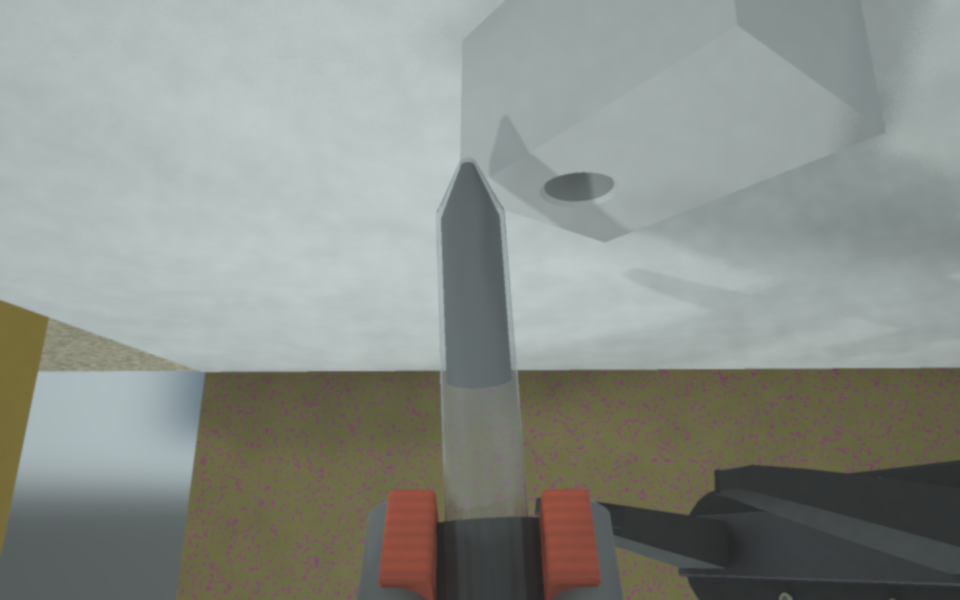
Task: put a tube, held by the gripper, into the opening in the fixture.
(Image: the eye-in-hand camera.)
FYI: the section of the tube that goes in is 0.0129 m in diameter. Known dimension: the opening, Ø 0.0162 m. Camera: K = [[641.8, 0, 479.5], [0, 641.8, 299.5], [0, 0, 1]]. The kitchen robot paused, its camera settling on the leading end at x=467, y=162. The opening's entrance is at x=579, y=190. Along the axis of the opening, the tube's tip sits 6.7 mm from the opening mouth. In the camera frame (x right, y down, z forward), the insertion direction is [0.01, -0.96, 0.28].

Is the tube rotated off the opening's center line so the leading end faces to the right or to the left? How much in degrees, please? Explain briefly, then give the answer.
Leading end at x=467, y=162
50 mm back along its center line: x=481, y=421
If it were straight, that would be at x=463, y=425
The difference has a component of 20.2 px to the right
At about 5.95 px/mm, that's 20.2 / 5.95 = 3.4 mm
Its back end leans asin(3.4 / 50) = 4° that way, so its leading end points to the left
Final answer: left, 4 degrees

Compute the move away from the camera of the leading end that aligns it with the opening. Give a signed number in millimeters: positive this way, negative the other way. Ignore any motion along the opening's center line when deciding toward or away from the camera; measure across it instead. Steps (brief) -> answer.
Leading end at x=467, y=162, opening at x=579, y=190
Gap along the axis ≈ 6.7 mm
Pushed straight in, it lands at x=467, y=131
Its miss has a component of 62.0 px nearer to the camera
Scale that way ≈ 2.26 px/mm
Offset = 62.0 / 2.26 = 27.4 mm
Final answer: 27.4

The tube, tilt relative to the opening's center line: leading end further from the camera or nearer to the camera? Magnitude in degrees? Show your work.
If it were straight, the tube would be seen about 62° from end-on
It's seen about 56° from end-on
Its back end leans 62 - 56 = 6° nearer to the camera, so its leading end points further from the camera
Final answer: further, 6 degrees
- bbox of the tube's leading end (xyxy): [459, 157, 475, 167]
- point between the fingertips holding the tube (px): x=488, y=513
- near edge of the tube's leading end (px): x=466, y=157
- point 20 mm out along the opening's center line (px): x=582, y=271
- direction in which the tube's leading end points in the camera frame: [-0.05, -0.93, 0.37]
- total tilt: 6 degrees
